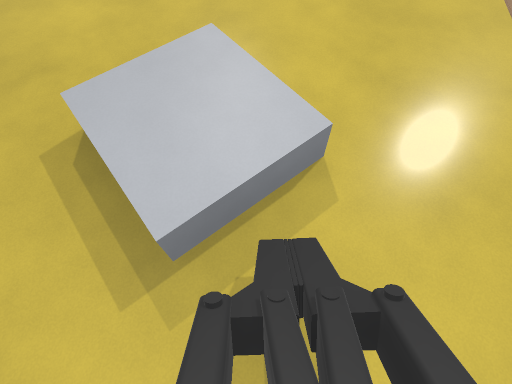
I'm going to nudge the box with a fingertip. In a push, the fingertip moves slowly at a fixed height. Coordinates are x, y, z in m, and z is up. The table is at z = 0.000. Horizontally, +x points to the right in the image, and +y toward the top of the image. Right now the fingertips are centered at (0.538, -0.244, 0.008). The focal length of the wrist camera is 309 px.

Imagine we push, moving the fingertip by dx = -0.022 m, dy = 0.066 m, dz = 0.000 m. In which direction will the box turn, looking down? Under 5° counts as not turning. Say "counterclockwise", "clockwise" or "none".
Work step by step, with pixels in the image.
The push goes from (287, 252) to (232, 114).
In the image, it goes mostly up.
The center of mass is at (195, 125). Projected to the push's height, it's at (196, 130).
The push's line passes right of the center of mass.
Pushing up, right of the center of mass, turns it counterclockwise.
Answer: counterclockwise
